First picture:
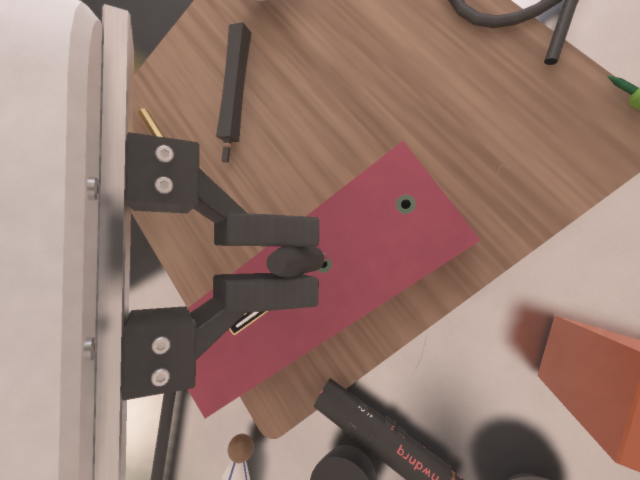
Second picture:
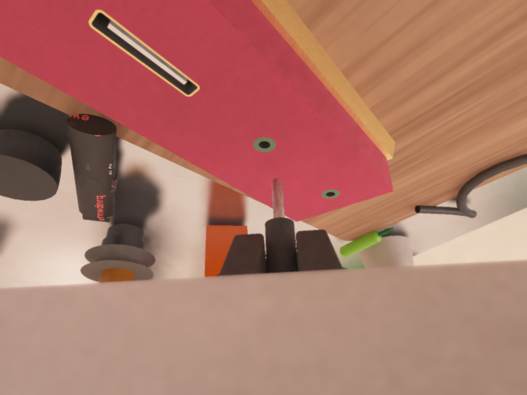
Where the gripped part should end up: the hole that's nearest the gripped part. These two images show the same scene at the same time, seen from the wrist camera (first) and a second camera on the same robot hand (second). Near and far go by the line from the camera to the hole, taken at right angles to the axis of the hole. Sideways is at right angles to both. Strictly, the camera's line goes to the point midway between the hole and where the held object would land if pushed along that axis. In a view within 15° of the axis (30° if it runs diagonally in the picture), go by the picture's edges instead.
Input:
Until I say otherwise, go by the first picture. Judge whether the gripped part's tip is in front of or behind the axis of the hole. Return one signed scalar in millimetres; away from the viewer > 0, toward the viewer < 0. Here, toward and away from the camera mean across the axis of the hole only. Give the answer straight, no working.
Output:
-5.6

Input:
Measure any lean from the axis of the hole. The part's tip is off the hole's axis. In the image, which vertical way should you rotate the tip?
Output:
Up

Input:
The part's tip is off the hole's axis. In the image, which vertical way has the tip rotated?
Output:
Down
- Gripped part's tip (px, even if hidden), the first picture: (324, 257)
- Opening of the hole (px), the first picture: (323, 263)
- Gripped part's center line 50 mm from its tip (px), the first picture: (280, 262)
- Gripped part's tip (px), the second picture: (276, 180)
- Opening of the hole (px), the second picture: (264, 144)
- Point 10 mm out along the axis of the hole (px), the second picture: (263, 166)
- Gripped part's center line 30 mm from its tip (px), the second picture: (281, 257)
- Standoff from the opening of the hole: 13.5 mm
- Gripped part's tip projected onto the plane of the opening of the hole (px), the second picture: (277, 151)
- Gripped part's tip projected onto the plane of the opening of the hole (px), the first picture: (331, 254)
